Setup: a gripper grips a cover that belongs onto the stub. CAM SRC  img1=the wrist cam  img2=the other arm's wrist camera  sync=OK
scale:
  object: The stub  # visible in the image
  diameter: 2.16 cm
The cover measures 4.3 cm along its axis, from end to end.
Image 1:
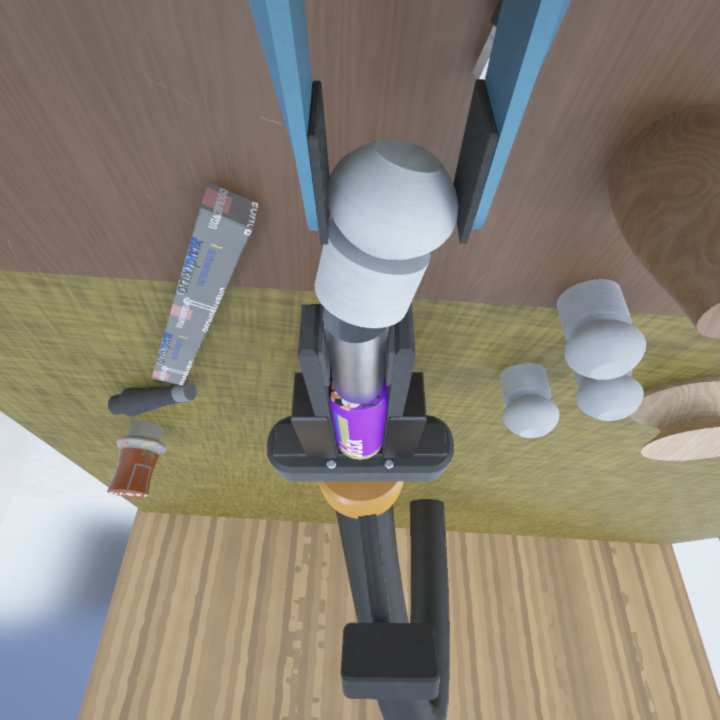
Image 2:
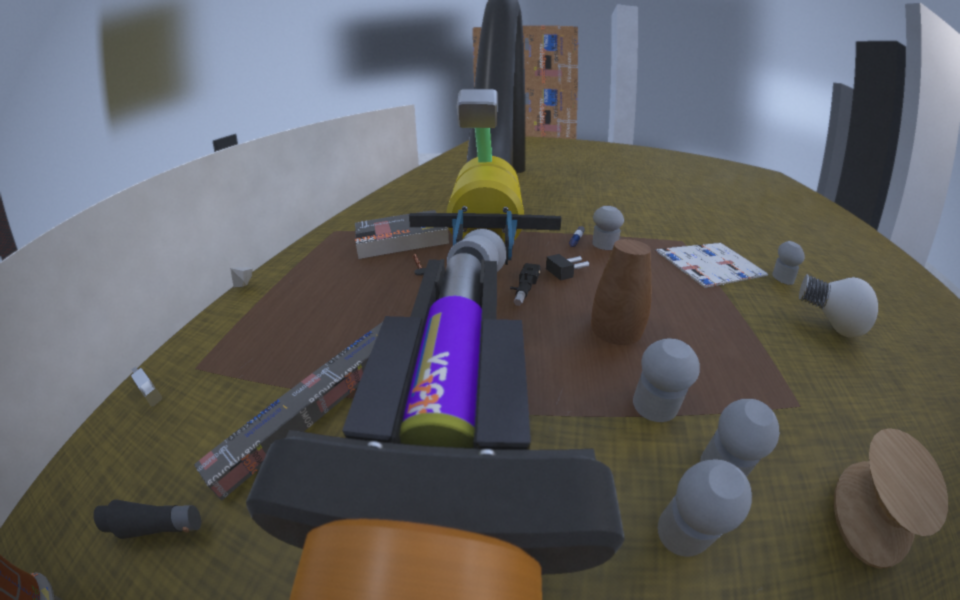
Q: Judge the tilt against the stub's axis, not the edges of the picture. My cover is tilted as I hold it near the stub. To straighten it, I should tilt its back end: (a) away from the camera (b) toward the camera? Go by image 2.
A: b

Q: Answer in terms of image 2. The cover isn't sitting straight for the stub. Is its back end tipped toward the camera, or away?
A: Away

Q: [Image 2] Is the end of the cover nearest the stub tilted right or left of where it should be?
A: left

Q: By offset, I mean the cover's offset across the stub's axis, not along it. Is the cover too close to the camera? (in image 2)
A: No.

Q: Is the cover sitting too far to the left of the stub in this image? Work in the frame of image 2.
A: No

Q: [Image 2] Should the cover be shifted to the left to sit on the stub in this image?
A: Yes
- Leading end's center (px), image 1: (361, 294)
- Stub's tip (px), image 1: (356, 314)
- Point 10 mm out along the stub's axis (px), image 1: (355, 295)
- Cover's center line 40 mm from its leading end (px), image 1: (404, 165)
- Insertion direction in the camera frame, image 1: [0.01, 0.47, 0.88]
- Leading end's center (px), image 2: (468, 263)
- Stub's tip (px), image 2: (464, 269)
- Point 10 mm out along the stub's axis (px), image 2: (465, 261)
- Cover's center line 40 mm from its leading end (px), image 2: (486, 250)
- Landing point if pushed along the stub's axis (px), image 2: (467, 270)
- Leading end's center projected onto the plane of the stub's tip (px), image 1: (362, 311)
